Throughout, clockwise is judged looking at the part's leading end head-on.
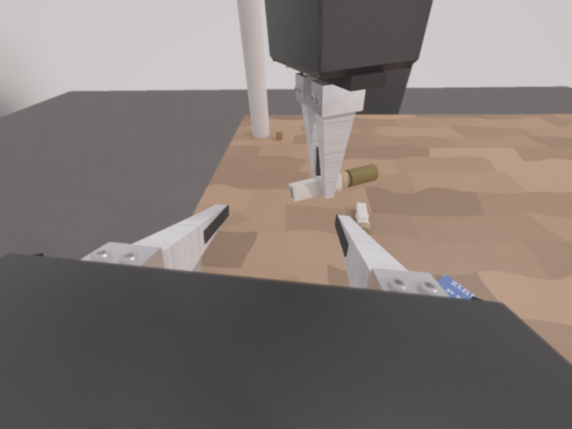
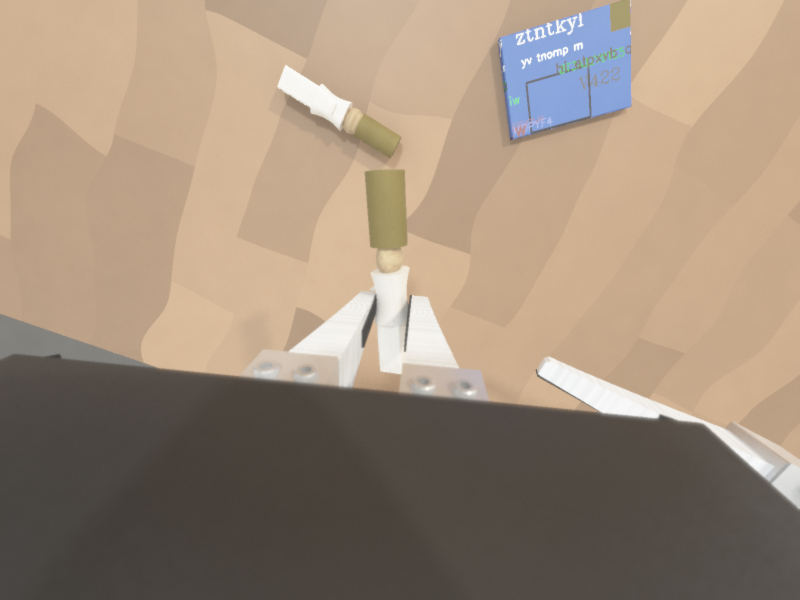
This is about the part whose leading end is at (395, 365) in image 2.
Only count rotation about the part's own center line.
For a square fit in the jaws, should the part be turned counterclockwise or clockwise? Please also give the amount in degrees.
Clockwise, 16°

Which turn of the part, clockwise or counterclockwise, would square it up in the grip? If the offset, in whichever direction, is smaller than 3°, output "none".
Clockwise
